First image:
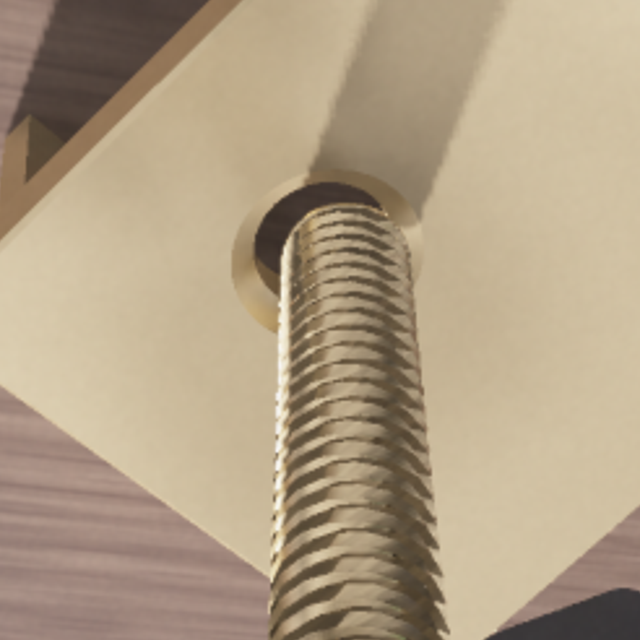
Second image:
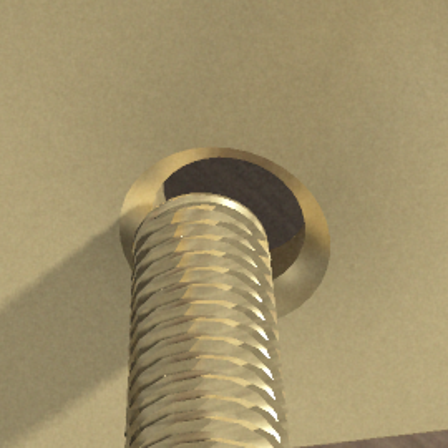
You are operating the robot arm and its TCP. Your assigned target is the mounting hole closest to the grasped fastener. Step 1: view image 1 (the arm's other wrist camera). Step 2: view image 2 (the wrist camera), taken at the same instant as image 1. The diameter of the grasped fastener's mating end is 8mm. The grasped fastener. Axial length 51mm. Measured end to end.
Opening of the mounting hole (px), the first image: (328, 258)
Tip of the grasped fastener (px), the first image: (346, 253)
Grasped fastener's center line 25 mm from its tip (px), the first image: (355, 557)
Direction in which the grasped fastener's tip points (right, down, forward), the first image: [0.01, -0.45, 0.89]
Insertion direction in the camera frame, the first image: [-0.15, -0.36, 0.92]
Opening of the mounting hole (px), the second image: (223, 239)
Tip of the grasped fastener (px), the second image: (200, 247)
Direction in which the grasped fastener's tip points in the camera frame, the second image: [0.01, -0.45, 0.89]
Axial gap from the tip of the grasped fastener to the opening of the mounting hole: 0.8 mm
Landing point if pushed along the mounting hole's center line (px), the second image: (203, 240)
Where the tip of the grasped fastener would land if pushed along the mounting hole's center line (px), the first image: (343, 247)

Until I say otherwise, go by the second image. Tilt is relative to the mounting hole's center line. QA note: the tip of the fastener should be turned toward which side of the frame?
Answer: Right

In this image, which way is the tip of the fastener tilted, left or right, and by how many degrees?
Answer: Left, 10 degrees

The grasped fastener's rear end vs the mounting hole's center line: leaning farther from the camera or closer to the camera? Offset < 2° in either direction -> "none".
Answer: Closer

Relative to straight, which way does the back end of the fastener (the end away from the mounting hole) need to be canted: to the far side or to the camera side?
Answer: Far side

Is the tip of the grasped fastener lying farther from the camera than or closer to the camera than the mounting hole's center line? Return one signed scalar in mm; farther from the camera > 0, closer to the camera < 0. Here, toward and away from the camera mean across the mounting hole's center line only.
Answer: 0.4

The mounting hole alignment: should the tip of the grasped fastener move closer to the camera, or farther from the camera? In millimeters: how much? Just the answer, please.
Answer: Closer, 0.4 mm
